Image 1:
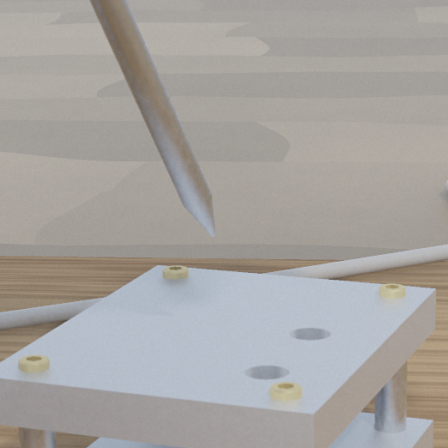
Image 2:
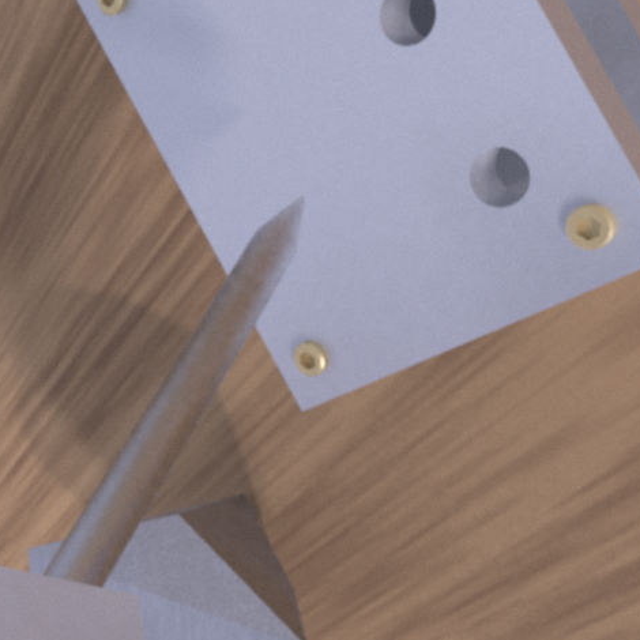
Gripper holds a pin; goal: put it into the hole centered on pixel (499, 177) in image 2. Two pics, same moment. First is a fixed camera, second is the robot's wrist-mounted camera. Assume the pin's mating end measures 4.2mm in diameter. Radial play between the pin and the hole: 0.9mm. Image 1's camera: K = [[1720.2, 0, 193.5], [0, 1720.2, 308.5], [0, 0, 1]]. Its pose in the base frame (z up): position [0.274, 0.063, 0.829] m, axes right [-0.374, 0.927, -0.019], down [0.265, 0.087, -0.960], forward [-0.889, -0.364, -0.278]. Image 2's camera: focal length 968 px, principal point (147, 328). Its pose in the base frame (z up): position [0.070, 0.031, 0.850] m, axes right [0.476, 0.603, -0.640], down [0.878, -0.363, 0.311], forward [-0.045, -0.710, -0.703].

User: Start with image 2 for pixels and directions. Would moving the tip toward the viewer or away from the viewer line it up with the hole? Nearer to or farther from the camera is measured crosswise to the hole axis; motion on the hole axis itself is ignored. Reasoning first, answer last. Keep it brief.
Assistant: Image 2: tip at (302, 198), hole at (499, 177)
Image 1: tip at (213, 235), hole at (266, 372)
Let g be the gap along the axis, d the offset away from image 2's camera, and s the offset downward in image 2
s ≈ -6.1 mm
In image 2 it looks 15.9 mm out along the axis: 0.4 g + 0.91 d + 0.07 s = 15.9
In image 1 it looks 18.7 mm out along the axis: 0.95 g + 0.13 d - 0.28 s = 18.7
Solving: g = 16.4 mm, d = 10.7 mm
Answer: Toward
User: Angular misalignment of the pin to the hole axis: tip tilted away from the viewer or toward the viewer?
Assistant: Toward
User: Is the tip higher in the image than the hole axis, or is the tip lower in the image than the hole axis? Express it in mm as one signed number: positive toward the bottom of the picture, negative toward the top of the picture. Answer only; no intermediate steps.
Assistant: -6.1
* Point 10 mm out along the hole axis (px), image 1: (266, 300)
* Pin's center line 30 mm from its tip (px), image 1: (131, 51)
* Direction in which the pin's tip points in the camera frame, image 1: [0.35, 0.75, 0.56]
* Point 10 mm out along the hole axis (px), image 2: (456, 199)
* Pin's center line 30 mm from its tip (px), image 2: (151, 450)
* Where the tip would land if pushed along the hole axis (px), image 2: (384, 164)
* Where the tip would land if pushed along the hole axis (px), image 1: (215, 350)
